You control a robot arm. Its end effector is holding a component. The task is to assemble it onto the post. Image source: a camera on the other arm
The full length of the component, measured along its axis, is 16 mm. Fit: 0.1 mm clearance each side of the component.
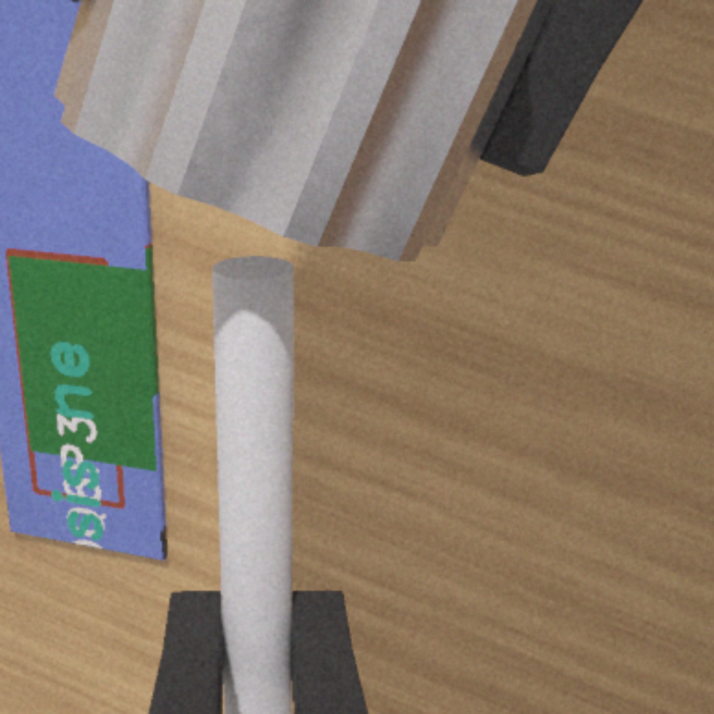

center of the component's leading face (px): (248, 168)
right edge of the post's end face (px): (293, 266)
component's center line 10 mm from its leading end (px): (304, 22)
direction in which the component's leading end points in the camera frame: [-0.34, 0.83, 0.43]
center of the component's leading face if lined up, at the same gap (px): (252, 183)
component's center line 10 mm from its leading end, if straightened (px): (246, 12)
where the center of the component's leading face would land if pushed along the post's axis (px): (249, 248)
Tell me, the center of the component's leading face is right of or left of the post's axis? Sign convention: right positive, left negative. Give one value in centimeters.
0.0
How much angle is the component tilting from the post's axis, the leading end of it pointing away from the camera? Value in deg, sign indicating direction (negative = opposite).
1
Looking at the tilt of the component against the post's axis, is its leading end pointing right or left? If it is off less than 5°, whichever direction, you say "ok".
left
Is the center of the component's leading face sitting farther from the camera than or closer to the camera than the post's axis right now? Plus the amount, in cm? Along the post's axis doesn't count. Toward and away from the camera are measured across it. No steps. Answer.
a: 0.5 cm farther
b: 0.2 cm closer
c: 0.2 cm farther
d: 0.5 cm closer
a
